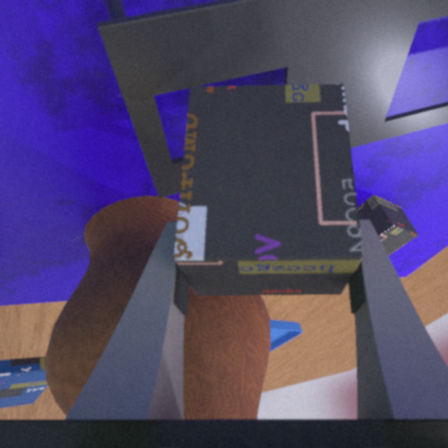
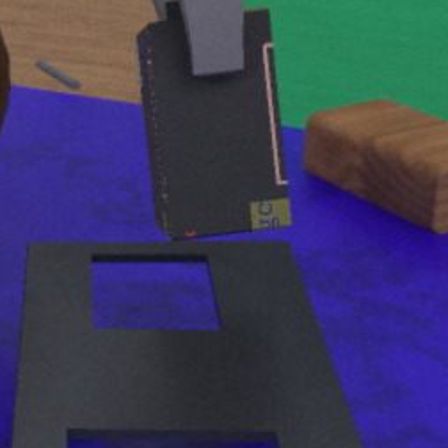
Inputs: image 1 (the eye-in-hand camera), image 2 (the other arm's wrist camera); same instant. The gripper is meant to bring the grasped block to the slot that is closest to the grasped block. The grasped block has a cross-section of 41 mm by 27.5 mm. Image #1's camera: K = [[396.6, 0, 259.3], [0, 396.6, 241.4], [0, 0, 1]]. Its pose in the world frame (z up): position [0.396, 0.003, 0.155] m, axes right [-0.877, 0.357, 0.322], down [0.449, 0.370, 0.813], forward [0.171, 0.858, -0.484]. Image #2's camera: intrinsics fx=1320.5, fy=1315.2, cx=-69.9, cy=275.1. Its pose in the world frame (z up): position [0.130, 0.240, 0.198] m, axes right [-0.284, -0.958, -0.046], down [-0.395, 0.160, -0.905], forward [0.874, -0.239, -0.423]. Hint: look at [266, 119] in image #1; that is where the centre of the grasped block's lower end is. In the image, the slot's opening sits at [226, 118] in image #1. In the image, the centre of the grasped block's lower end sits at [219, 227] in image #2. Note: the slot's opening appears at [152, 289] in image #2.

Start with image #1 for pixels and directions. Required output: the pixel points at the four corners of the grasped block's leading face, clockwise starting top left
[192, 86], [340, 83], [327, 145], [207, 147]
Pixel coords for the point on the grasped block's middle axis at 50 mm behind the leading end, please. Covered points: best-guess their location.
[268, 277]
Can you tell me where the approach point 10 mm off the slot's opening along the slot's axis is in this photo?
[234, 138]
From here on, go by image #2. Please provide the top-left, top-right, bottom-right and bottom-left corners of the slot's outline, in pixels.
[91, 254], [206, 254], [222, 329], [93, 328]
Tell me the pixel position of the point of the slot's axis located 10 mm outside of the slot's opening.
[153, 254]
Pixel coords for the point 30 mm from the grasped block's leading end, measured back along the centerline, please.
[206, 106]
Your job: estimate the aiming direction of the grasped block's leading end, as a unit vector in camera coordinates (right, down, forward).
[0.13, 0.99, 0.10]
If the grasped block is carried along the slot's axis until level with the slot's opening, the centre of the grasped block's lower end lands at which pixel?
[215, 302]
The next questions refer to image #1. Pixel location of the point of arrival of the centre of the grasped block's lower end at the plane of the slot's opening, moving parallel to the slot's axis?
[245, 76]
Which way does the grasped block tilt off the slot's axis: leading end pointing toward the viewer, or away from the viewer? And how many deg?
Toward, 1°
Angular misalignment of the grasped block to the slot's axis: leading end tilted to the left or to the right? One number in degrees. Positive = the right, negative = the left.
20
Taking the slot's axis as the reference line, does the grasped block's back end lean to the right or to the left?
Left
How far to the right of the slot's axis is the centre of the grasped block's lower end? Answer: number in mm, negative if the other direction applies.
12
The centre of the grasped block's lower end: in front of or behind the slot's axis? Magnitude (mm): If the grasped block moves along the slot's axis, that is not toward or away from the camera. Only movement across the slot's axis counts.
In front, 12 mm
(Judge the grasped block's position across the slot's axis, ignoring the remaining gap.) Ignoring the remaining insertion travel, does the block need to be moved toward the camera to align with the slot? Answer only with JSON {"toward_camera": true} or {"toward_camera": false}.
{"toward_camera": false}
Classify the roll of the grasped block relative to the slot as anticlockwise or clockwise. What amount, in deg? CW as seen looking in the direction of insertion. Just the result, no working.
Anticlockwise, 3°
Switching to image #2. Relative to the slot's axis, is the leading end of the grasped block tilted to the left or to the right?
Right
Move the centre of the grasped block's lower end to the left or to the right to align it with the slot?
Left
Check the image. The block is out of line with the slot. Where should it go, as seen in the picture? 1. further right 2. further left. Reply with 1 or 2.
2
